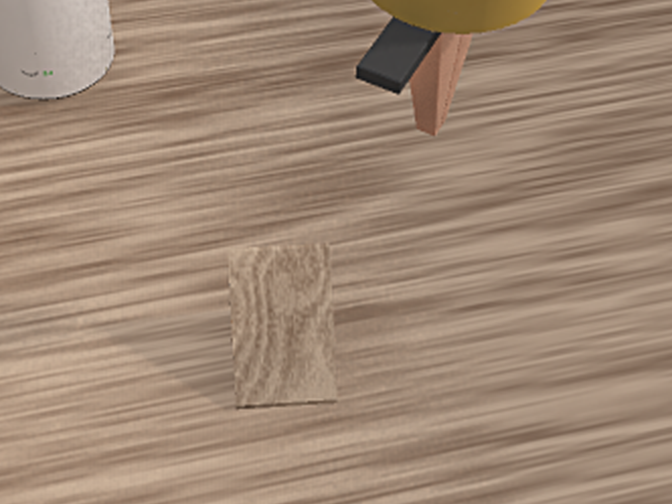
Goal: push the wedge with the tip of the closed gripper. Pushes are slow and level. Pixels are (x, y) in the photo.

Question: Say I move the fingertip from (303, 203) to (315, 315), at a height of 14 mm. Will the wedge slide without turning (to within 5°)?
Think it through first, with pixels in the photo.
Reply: In the photo, it goes mostly down.
The center of mass is at (281, 320).
The push's line passes right of the center of mass.
Pushing down, right of the center of mass, turns it clockwise.
Answer: No
